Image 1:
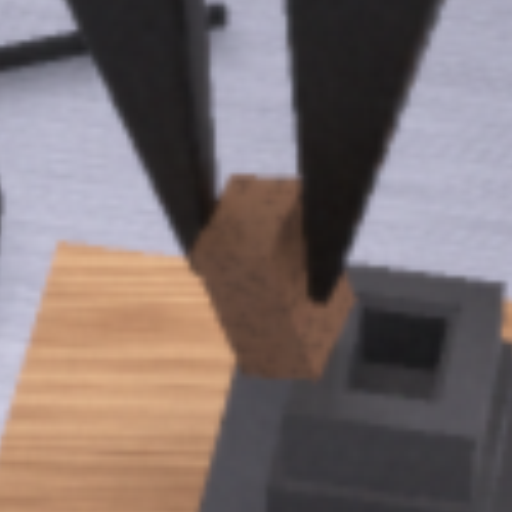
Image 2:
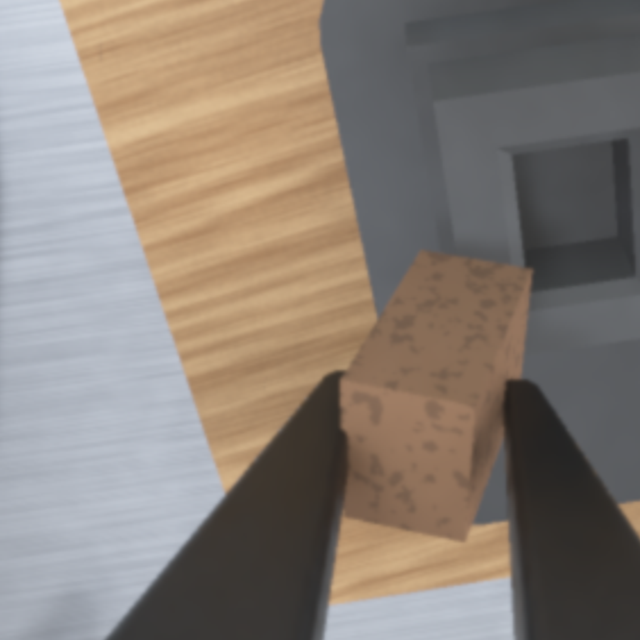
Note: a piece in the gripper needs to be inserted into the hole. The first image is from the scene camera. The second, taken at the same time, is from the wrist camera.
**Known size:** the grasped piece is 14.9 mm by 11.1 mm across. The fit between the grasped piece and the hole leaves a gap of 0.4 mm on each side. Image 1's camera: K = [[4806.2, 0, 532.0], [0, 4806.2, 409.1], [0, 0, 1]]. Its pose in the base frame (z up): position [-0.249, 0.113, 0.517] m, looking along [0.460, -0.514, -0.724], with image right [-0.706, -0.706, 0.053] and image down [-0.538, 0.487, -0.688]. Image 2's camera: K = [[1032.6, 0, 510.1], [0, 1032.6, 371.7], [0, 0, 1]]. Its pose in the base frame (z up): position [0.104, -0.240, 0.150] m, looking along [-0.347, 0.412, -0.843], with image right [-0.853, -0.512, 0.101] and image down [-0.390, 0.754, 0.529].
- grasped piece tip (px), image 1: (299, 338)
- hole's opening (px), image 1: (396, 346)
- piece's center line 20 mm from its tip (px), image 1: (254, 230)
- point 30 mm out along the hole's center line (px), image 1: (404, 186)
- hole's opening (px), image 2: (578, 224)
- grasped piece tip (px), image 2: (471, 324)
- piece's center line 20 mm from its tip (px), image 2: (415, 444)
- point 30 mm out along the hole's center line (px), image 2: (638, 380)
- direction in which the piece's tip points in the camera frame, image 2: [0.21, -0.55, 0.81]
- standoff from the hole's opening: 6 mm
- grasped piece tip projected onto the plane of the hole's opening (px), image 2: (468, 296)
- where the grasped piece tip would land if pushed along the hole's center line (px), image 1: (298, 368)
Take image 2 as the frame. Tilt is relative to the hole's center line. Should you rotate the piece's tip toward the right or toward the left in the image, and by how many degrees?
Toward the left, 18°
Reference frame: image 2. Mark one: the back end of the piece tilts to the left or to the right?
left
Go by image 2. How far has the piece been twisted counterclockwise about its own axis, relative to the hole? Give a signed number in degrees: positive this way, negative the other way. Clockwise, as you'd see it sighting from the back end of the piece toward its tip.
-11
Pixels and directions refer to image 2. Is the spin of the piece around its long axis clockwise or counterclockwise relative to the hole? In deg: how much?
clockwise, 11°
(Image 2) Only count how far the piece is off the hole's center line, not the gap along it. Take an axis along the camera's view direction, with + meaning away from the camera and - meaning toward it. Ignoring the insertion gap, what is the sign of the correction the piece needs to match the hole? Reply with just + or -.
-
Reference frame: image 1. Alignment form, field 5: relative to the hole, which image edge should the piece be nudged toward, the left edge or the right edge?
Right edge
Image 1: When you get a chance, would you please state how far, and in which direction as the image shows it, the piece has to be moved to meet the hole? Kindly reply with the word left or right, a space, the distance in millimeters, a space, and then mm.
right 13 mm
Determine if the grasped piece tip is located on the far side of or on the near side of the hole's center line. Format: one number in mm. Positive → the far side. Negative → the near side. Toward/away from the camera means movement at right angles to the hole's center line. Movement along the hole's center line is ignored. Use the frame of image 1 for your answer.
-5
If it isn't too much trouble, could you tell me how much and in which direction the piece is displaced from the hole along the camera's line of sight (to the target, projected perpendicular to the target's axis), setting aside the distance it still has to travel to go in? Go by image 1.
5 mm toward the camera
